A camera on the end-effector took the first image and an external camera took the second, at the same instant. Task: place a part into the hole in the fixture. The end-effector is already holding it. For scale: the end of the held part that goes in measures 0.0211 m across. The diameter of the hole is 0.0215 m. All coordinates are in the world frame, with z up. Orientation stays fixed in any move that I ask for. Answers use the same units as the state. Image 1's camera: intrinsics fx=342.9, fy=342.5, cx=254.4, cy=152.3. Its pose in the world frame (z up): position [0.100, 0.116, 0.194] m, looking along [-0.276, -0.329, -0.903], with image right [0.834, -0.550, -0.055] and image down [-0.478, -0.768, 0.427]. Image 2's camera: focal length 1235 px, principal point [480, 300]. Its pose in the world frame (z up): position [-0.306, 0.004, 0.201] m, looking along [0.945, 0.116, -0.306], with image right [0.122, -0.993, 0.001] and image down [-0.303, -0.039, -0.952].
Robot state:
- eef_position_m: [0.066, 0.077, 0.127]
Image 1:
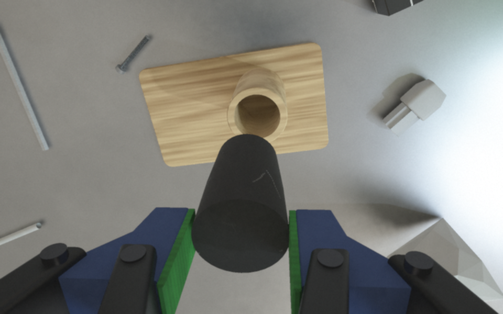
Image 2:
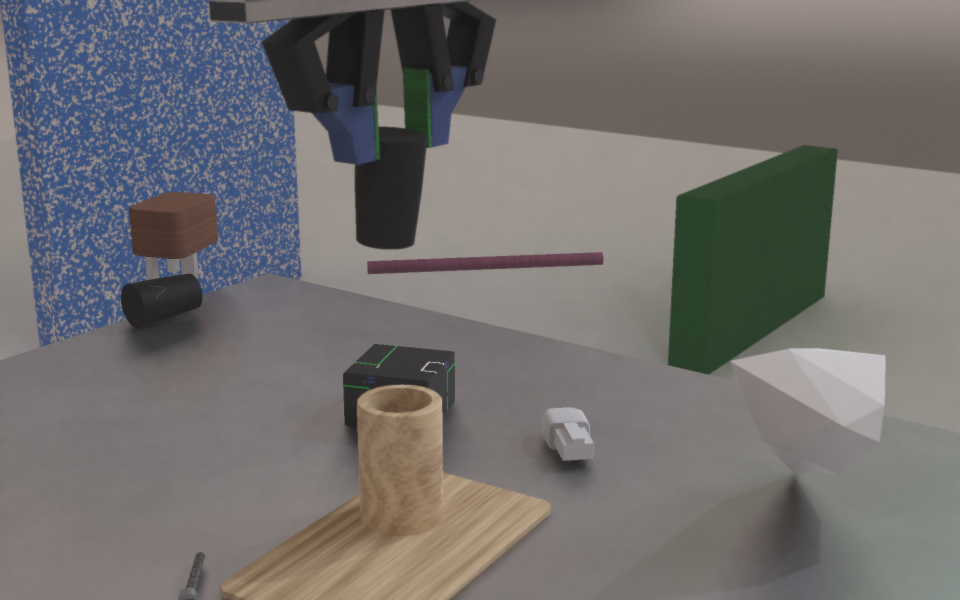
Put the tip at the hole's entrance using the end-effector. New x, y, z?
[0.064, 0.073, 0.073]
